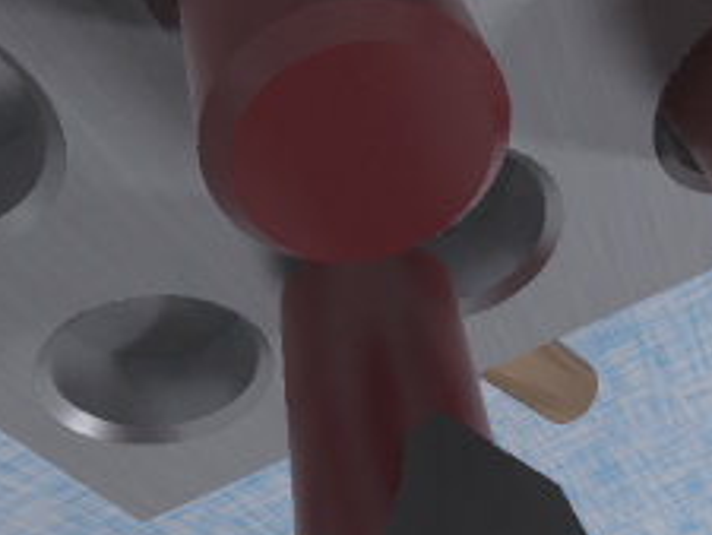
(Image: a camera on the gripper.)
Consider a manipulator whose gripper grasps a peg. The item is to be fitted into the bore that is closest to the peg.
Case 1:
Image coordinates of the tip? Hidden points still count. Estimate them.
[367, 296]

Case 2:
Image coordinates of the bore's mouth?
[453, 241]

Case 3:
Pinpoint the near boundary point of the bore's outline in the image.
[433, 163]

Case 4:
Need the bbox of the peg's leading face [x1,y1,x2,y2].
[294, 240, 438, 346]

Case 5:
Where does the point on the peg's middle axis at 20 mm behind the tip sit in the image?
[385, 406]

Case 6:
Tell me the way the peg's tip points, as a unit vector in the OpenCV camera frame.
[-0.20, -0.71, 0.67]

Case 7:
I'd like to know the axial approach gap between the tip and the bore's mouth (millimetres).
3

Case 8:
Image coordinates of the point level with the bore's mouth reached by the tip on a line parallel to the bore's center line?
[362, 280]

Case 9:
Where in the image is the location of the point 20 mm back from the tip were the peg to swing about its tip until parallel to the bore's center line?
[398, 409]

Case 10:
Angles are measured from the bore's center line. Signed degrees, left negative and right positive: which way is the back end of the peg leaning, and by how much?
-4°

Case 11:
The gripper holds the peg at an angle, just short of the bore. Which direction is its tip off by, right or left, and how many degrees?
Right, 4 degrees

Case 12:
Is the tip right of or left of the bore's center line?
Left

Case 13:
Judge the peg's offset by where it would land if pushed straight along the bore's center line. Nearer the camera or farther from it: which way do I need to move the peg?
Nearer the camera.

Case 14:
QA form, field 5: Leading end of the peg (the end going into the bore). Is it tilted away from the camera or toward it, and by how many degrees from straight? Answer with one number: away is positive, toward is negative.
4°

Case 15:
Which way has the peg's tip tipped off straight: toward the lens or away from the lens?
Away from the lens, by 4°.
